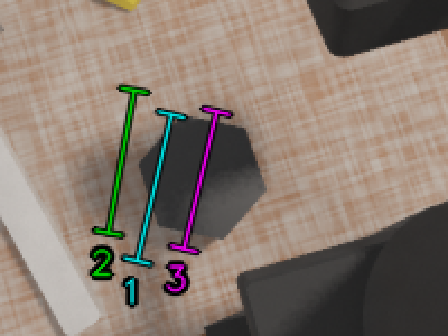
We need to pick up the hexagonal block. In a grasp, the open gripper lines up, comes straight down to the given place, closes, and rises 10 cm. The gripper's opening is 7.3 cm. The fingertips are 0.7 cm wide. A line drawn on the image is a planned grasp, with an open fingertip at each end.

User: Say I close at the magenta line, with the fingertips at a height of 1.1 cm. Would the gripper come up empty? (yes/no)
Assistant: no
